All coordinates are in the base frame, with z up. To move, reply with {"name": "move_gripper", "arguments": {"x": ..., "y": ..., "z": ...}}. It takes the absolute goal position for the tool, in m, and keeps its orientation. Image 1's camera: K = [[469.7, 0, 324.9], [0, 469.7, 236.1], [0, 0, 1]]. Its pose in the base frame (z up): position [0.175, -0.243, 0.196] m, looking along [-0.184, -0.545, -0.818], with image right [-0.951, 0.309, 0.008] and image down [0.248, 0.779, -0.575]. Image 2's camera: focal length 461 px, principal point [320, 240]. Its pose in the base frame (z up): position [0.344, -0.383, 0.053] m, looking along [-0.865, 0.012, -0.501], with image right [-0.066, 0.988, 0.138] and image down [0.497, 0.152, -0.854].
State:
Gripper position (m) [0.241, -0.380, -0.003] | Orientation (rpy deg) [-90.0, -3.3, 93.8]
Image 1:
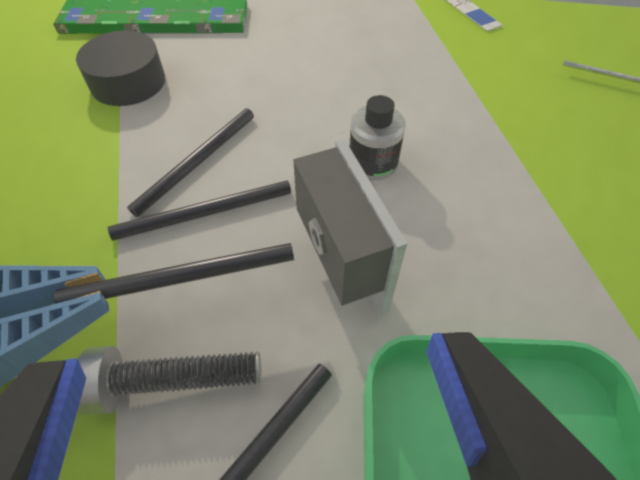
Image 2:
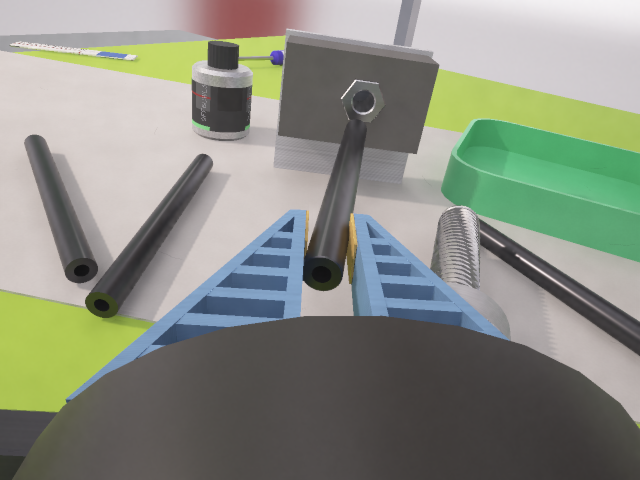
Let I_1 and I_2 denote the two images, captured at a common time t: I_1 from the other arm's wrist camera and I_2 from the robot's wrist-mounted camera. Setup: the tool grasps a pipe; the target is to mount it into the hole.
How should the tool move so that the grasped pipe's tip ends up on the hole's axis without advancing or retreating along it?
{"name": "move_gripper", "arguments": {"x": 0.241, "y": -0.378, "z": 0.006}}
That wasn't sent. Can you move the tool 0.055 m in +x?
{"name": "move_gripper", "arguments": {"x": 0.296, "y": -0.380, "z": -0.003}}
